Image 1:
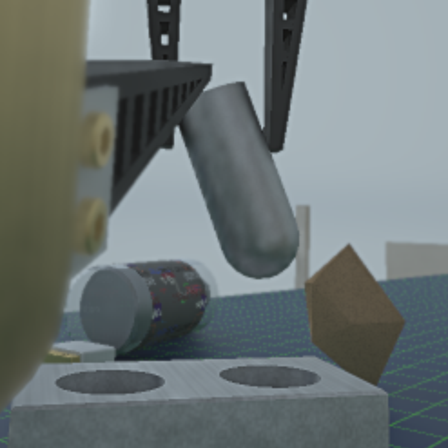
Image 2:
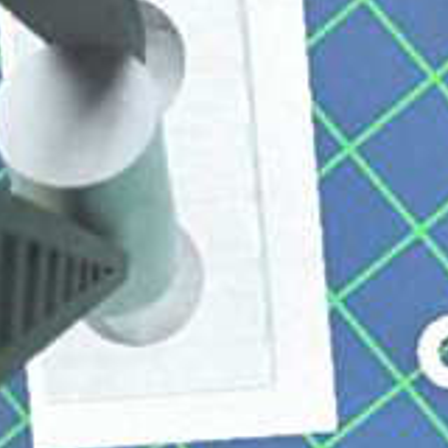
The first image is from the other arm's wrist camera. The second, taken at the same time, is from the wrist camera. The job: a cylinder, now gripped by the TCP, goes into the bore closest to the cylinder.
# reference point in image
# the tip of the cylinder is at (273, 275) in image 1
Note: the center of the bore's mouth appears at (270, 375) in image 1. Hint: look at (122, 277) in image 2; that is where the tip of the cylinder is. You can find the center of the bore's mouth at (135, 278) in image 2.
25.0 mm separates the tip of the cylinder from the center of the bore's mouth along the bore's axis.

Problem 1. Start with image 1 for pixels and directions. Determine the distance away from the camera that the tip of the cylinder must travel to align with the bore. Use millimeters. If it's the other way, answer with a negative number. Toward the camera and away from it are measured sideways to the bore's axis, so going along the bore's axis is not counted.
-2.0
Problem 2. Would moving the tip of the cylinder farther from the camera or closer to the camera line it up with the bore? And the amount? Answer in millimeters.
Closer, 2.0 mm
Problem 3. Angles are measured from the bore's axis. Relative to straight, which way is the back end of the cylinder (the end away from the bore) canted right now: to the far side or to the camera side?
Camera side
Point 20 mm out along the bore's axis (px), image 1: (271, 295)
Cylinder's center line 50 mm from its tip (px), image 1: (211, 104)
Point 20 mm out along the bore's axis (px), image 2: (117, 273)
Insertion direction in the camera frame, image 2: [0.14, -0.02, 0.99]
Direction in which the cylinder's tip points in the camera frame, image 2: [0.08, 0.35, 0.93]
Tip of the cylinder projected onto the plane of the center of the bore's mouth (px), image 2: (144, 282)
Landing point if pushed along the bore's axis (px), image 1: (271, 374)
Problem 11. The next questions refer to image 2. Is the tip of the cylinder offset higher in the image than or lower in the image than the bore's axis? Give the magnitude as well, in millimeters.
Lower, 0.9 mm
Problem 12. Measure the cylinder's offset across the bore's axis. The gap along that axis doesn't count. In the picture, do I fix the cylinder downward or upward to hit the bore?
Fix it upward in the picture.
